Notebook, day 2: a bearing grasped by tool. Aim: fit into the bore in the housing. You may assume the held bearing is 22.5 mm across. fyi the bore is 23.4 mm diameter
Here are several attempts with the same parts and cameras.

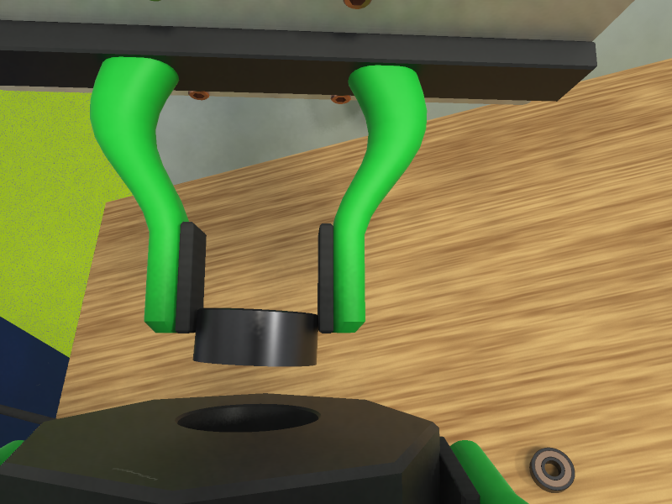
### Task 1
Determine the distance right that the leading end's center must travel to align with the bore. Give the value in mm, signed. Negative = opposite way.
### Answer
-1
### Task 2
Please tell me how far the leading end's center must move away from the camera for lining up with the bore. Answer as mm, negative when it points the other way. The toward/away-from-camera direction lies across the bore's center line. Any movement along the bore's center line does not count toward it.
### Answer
-6
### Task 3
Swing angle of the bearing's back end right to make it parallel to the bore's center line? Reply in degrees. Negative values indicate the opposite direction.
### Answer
-3
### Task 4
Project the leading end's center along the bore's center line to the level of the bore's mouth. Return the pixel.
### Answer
(254, 409)

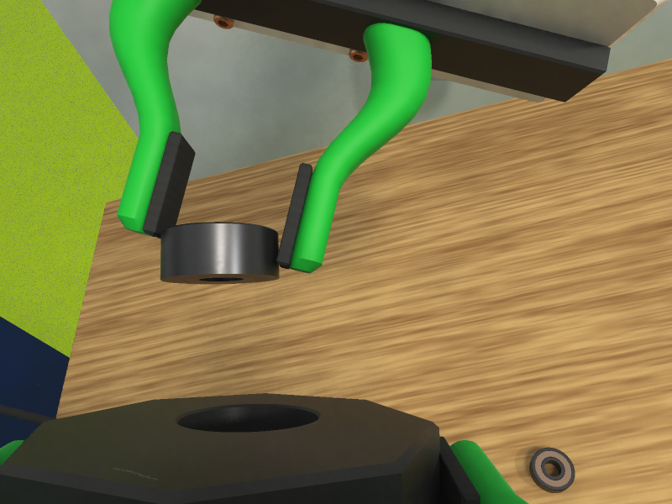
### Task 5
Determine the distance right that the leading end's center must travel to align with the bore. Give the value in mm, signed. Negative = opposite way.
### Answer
6
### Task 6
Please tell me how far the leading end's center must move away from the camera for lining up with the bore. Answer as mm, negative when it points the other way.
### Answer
-9
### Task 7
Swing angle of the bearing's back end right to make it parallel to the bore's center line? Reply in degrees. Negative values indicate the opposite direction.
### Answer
2
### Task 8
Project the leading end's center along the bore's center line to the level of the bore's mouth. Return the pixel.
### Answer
(216, 407)

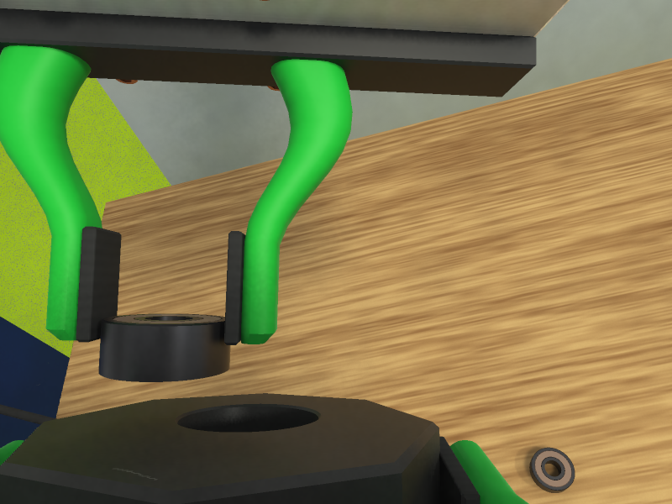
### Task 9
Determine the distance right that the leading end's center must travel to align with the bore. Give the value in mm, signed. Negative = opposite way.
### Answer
14
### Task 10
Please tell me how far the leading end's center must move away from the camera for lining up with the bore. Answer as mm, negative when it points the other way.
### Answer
-9
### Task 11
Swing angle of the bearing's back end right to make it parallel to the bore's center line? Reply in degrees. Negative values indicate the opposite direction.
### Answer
0
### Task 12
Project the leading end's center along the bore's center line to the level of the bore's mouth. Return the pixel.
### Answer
(164, 410)

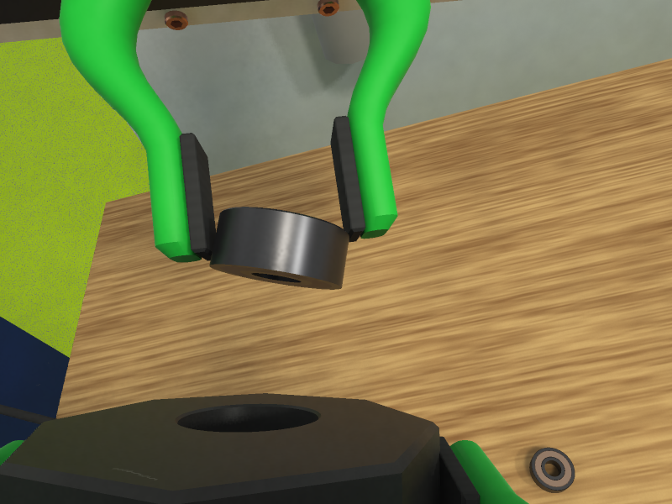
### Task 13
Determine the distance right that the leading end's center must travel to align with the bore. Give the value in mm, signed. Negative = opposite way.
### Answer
-4
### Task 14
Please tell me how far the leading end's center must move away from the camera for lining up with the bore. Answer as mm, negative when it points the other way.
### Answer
4
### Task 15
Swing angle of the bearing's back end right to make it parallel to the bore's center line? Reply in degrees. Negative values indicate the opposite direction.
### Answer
-9
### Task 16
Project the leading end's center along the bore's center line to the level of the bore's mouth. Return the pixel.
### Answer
(273, 420)

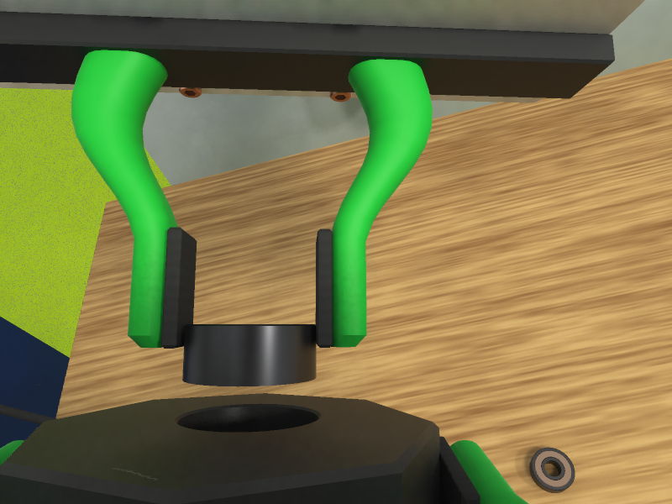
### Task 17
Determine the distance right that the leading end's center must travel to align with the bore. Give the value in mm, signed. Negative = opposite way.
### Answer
0
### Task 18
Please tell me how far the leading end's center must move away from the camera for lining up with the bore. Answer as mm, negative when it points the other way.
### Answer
0
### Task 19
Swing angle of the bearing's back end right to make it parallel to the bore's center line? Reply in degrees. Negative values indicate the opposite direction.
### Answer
0
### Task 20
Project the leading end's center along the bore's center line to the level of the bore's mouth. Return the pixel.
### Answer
(249, 415)
